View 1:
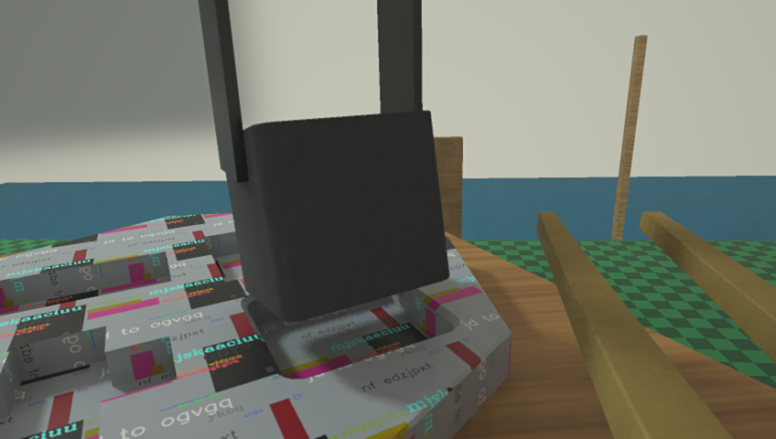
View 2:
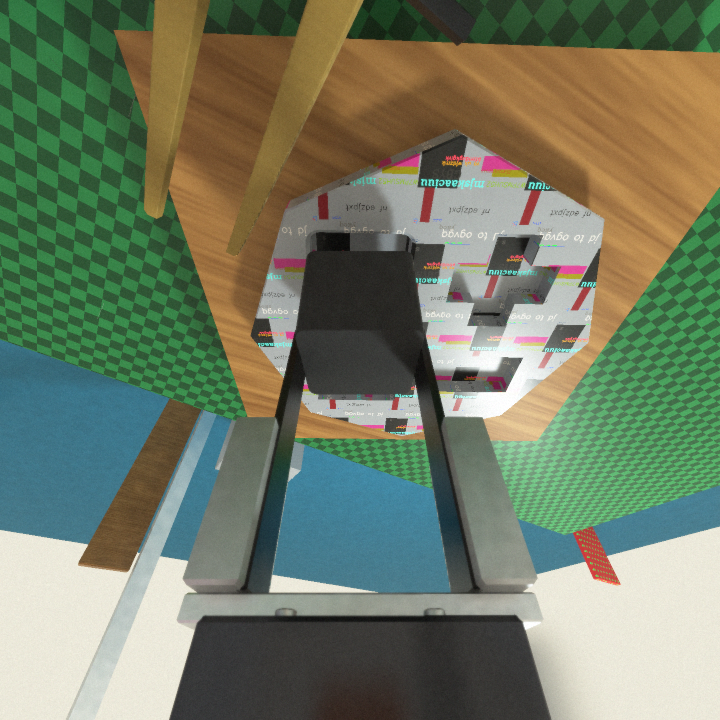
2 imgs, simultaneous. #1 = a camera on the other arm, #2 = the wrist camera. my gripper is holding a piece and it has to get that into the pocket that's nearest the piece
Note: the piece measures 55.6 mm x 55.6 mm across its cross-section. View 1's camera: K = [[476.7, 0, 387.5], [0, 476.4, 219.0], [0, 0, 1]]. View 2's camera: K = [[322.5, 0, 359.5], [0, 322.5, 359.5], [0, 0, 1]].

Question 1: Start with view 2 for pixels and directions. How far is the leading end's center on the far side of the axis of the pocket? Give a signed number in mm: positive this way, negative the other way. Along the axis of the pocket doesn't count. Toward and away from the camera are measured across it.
1

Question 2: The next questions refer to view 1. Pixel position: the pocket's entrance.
(344, 310)

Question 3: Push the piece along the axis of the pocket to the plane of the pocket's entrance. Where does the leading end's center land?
(343, 309)

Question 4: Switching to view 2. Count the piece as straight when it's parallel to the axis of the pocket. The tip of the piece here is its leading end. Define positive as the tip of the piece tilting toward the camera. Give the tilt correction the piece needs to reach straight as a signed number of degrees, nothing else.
-11.8

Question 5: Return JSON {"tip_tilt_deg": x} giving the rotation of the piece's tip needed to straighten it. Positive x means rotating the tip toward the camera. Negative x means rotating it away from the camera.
{"tip_tilt_deg": -11.8}

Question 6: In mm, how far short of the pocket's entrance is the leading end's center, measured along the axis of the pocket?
10 mm

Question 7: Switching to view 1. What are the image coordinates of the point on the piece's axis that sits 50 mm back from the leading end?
(320, 136)

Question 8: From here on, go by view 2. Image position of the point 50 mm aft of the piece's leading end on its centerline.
(359, 362)

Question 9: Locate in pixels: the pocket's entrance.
(359, 281)

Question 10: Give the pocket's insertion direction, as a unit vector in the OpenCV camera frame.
[0.00, -0.68, 0.73]

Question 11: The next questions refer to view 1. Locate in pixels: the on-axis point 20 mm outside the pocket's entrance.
(341, 256)

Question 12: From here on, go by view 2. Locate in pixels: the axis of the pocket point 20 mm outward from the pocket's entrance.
(359, 300)

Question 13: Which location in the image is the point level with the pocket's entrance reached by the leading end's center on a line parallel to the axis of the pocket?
(359, 282)

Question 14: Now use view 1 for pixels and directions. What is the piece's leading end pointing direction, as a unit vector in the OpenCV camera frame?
[0.13, 0.98, 0.12]

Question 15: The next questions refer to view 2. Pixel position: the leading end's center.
(359, 291)

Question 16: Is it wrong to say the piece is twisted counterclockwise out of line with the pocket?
No

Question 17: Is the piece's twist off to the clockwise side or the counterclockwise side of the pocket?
counterclockwise

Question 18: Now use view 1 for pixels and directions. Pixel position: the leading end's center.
(342, 283)
